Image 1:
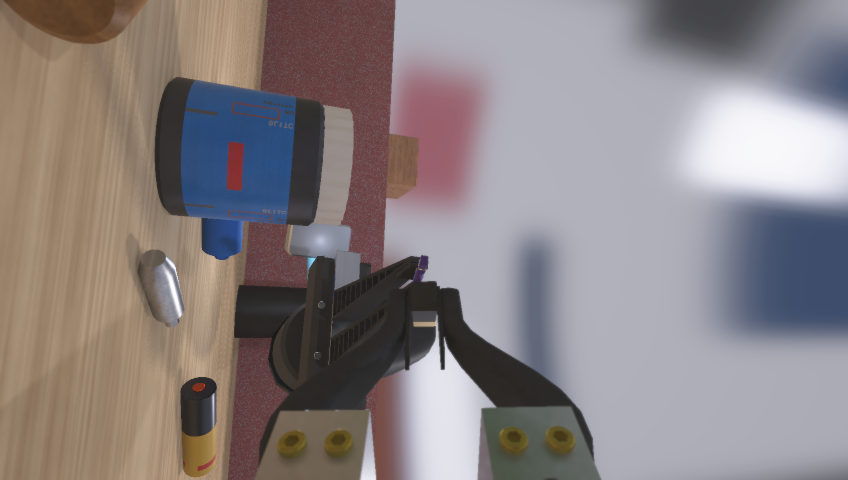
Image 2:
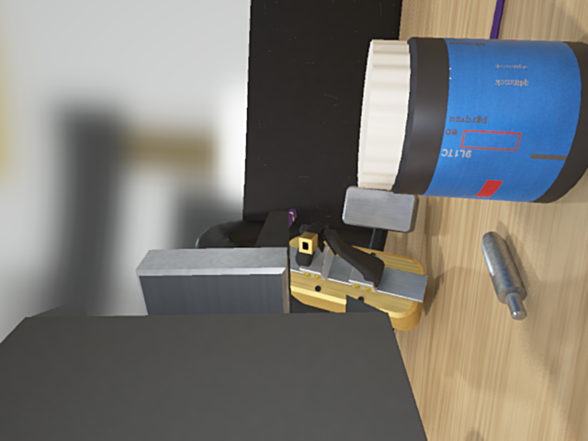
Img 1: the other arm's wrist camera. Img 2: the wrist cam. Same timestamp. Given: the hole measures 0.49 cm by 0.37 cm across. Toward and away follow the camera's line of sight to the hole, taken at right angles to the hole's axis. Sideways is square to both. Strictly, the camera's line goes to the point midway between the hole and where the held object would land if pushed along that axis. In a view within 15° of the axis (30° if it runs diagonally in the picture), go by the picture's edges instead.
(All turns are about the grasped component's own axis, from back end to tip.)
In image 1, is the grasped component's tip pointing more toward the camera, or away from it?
Toward
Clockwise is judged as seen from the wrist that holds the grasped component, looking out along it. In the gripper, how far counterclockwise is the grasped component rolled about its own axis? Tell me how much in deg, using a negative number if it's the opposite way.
8
